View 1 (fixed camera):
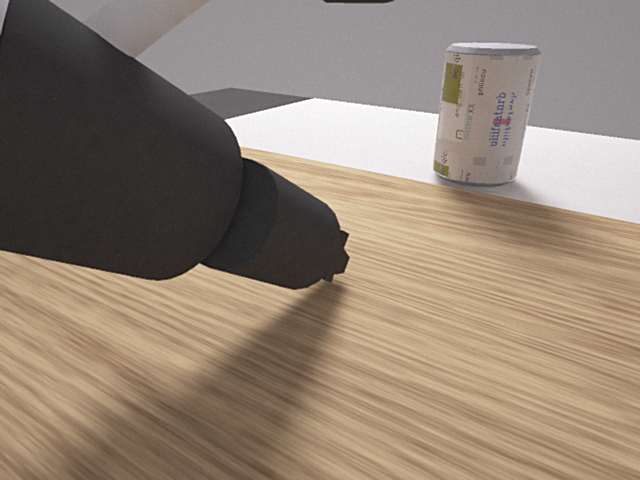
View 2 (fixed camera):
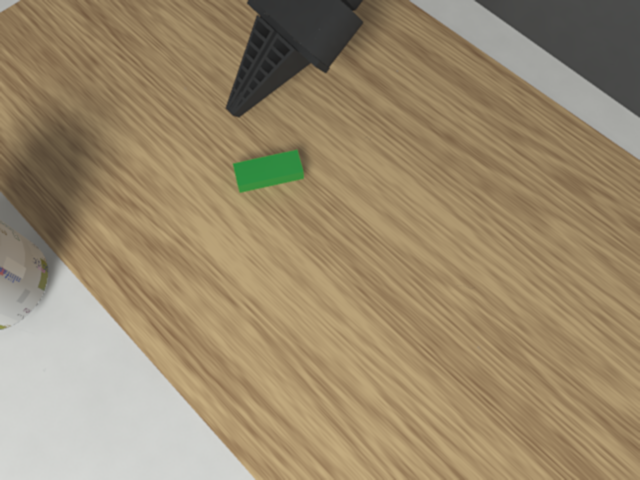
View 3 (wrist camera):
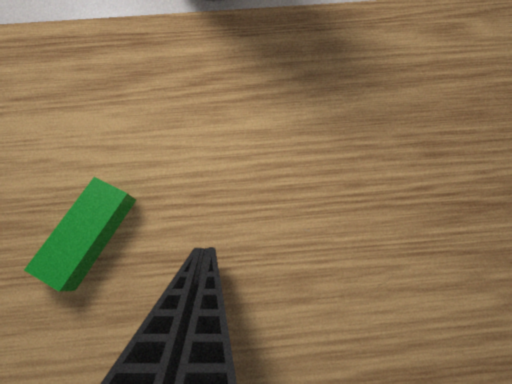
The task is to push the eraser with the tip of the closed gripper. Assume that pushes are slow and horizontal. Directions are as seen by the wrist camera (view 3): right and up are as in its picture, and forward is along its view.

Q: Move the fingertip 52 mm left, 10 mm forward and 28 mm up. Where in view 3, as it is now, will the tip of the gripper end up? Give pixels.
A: [111, 197]

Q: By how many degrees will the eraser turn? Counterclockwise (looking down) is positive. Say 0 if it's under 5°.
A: 19

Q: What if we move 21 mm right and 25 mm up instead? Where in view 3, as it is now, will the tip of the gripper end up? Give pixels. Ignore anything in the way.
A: [247, 204]
